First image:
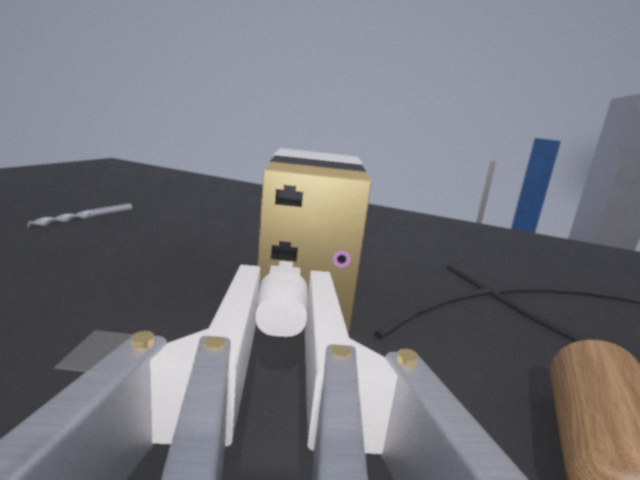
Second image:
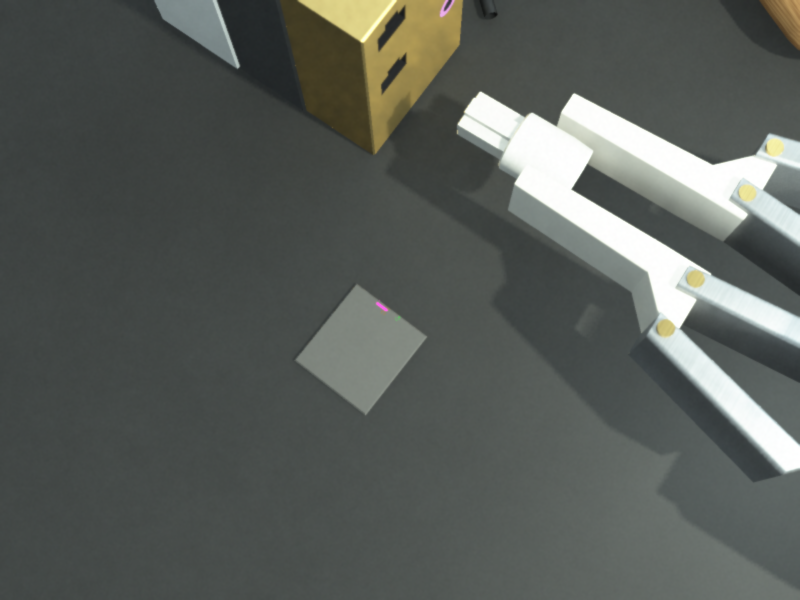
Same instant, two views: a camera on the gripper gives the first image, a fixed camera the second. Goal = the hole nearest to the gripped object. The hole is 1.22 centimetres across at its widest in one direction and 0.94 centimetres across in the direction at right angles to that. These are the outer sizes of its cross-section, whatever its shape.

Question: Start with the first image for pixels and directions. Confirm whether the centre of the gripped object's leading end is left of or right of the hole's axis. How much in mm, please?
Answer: Right, 2.3 mm
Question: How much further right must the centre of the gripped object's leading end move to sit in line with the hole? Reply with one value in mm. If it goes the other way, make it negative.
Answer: -2.3
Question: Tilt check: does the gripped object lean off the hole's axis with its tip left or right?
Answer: Left
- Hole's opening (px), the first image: [284, 253]
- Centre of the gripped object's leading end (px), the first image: [285, 274]
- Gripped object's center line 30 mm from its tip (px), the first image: [281, 309]
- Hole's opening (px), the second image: [394, 73]
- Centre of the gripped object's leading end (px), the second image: [468, 112]
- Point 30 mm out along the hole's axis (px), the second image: [481, 131]
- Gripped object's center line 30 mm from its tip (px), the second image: [560, 167]
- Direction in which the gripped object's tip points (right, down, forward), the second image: [-0.84, -0.52, 0.14]
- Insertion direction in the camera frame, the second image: [-0.81, -0.56, 0.16]
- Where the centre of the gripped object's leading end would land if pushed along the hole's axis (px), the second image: [398, 67]
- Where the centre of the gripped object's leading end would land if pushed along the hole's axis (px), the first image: [289, 254]
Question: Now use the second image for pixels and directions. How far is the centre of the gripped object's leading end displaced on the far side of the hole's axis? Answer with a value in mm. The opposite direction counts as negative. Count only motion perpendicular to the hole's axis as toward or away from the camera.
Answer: 0.9
